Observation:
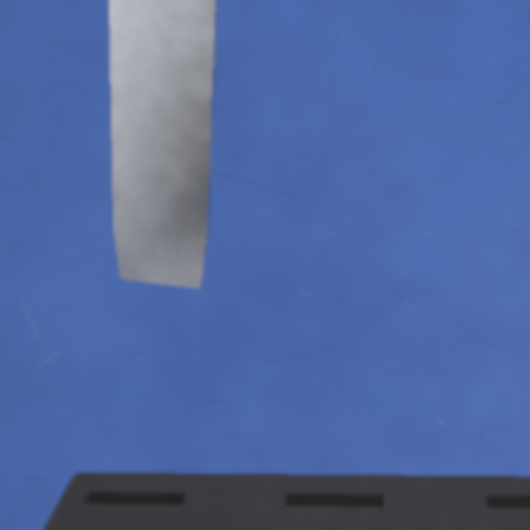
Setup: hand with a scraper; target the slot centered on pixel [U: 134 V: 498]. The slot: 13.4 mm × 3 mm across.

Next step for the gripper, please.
Swing the scraper's rear end 4° to the left and 9° further from the camera, pivoting on its leading end. Move the scraper 5.8 mm to the left and 11.0 mm nearer to the camera. Then slide it straight in.
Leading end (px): (161, 282)
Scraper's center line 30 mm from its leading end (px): (163, 66)
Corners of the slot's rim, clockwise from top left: (88, 491), (186, 492), (182, 504), (82, 503)
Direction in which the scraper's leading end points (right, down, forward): [-0.11, 0.87, 0.47]
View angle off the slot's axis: 58°
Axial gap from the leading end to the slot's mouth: 26.7 mm
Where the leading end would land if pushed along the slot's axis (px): (173, 452)
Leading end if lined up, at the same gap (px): (118, 314)
